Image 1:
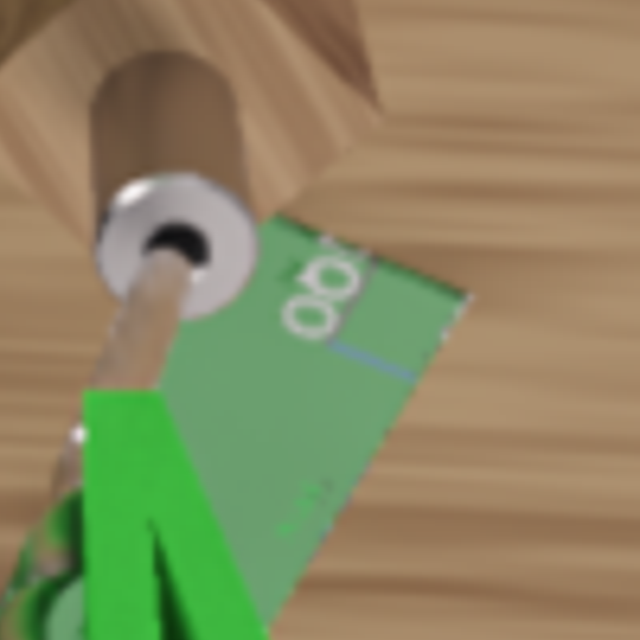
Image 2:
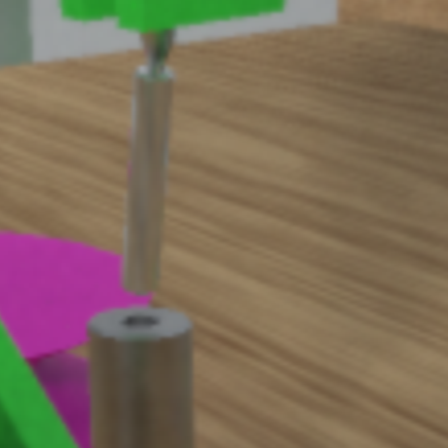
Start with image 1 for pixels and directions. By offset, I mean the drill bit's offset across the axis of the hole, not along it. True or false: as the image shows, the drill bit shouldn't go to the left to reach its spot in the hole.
True
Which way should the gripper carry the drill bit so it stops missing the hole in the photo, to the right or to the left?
It should carry it to the right.
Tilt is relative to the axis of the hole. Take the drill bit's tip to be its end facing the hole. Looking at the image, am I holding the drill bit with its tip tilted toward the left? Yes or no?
No
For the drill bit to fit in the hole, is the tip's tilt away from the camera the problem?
Yes
